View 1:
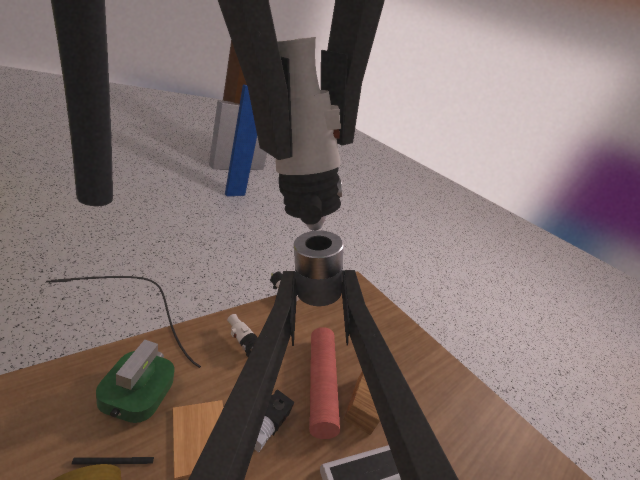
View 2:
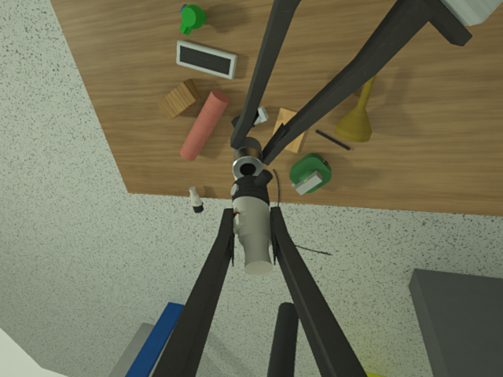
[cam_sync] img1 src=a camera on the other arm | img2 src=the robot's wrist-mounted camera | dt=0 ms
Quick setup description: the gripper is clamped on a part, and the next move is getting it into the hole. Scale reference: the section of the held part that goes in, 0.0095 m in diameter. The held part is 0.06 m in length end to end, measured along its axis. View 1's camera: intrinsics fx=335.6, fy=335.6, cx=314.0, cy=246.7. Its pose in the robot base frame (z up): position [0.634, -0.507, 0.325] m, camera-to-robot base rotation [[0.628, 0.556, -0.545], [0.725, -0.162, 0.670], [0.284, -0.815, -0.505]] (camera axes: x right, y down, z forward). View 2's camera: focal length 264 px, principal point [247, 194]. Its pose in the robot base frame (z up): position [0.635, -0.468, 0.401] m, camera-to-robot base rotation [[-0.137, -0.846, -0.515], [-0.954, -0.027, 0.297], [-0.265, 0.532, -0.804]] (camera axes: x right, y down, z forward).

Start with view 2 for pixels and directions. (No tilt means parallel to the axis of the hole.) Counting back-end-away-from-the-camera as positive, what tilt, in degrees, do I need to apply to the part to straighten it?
-3.4 degrees
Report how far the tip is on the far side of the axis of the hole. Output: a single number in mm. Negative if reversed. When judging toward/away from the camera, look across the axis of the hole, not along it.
2.0
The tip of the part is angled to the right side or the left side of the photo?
It is angled to the left side.
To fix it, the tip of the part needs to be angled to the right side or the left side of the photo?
It needs to be angled to the right side.
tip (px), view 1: [315, 227]
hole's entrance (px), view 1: [318, 242]
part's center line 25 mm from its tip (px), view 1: [307, 162]
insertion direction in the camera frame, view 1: [0.02, 0.83, 0.55]
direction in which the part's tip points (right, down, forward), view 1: [0.10, 0.84, 0.54]
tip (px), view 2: [248, 178]
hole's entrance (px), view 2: [247, 169]
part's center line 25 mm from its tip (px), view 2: [251, 209]
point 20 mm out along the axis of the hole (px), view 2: [248, 190]
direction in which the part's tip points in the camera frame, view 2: [-0.07, -0.70, 0.71]
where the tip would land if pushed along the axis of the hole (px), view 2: [248, 172]
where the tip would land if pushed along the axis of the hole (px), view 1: [315, 240]
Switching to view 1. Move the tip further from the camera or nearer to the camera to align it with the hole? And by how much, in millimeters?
1.7 mm nearer
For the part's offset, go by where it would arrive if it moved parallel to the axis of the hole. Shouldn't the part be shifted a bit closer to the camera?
Yes
